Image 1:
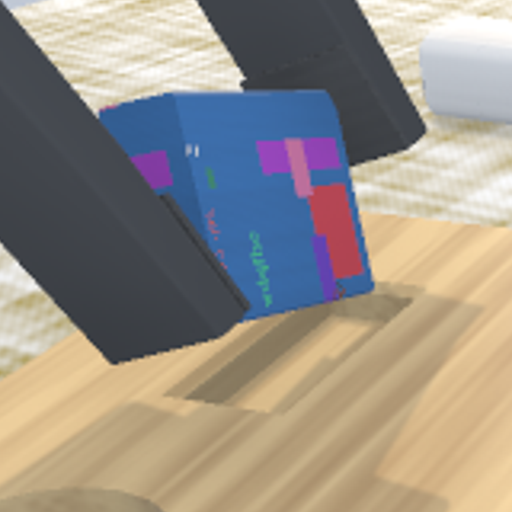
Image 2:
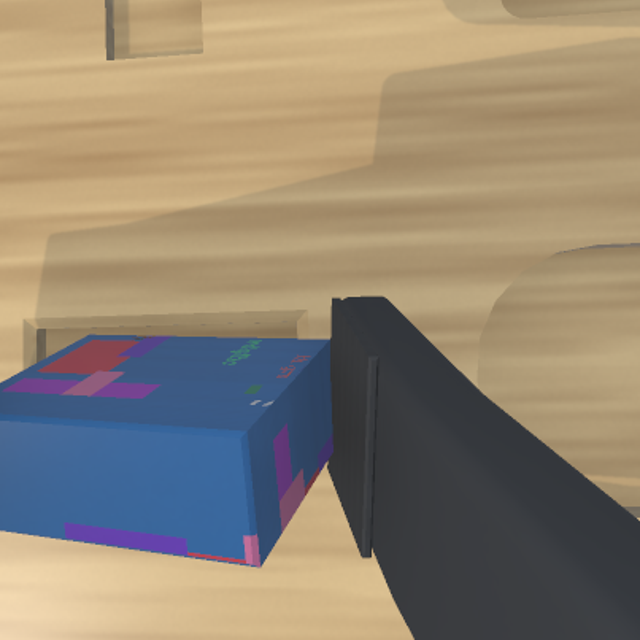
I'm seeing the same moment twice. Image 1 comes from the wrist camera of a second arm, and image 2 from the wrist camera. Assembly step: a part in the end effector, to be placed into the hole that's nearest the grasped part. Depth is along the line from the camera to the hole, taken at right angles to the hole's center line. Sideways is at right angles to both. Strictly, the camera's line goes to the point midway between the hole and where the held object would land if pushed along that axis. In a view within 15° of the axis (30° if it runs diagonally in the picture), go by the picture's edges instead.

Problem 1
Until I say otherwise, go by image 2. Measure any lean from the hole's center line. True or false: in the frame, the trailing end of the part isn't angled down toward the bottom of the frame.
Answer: False

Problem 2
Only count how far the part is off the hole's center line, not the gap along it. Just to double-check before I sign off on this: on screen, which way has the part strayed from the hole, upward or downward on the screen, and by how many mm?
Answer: Upward, 0.9 mm

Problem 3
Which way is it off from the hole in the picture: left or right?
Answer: Right

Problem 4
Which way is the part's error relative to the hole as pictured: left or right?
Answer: Right

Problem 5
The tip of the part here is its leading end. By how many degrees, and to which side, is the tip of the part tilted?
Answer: 17° to the right
